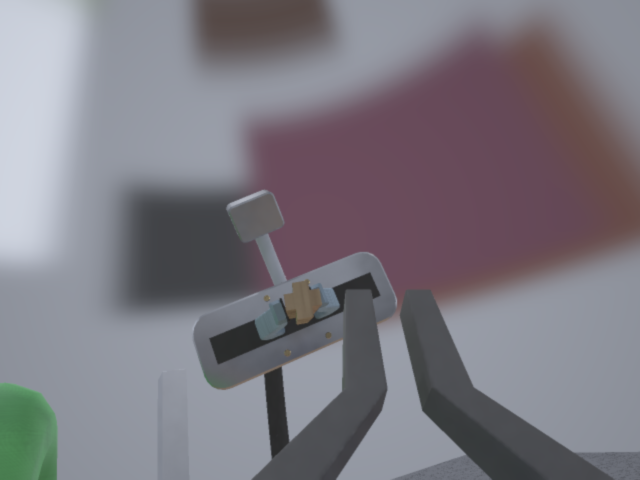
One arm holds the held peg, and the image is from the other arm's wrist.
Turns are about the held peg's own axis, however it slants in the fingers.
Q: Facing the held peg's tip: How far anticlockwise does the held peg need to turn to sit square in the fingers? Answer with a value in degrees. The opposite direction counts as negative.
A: 13
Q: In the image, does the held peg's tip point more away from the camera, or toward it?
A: toward
